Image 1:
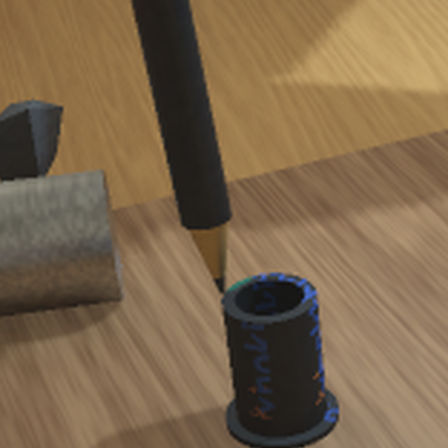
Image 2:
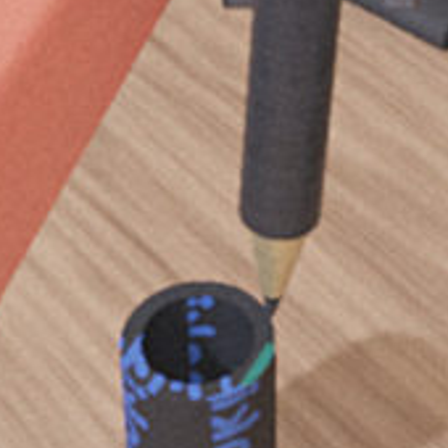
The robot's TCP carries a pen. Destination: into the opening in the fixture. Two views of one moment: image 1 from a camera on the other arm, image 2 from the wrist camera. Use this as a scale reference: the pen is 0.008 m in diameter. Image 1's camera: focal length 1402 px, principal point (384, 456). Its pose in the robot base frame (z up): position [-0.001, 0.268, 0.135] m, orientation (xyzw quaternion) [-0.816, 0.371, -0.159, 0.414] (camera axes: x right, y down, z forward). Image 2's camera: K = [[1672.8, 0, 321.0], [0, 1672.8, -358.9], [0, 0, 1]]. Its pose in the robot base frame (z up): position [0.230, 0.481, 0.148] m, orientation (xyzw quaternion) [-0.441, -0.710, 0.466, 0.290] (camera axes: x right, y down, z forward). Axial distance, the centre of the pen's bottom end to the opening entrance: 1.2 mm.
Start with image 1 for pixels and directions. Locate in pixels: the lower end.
(222, 292)
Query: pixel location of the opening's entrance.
(269, 297)
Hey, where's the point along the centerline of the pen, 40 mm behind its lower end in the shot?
(170, 47)
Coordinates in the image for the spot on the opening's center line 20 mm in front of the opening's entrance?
(256, 182)
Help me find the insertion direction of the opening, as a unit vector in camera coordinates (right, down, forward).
[0.05, 0.79, 0.61]
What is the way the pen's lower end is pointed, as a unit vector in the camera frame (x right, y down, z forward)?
[0.12, 0.80, 0.58]
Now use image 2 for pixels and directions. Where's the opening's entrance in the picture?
(197, 338)
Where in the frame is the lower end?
(270, 313)
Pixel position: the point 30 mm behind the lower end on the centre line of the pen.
(291, 66)
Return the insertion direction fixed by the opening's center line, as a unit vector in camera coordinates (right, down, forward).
[0.00, 0.92, 0.40]
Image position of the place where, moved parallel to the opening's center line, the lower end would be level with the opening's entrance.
(271, 323)
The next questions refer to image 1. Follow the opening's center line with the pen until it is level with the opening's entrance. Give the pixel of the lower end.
(223, 299)
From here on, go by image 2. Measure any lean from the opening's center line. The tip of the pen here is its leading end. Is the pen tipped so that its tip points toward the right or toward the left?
Its tip points toward the left.
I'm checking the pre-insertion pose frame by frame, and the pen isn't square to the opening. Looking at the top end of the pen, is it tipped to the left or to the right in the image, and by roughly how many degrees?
To the right, about 4°
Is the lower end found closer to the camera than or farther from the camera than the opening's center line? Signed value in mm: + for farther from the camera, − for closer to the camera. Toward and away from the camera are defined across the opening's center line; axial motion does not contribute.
+1.5
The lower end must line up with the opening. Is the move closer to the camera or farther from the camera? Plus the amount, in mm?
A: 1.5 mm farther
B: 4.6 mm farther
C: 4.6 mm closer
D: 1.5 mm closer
D
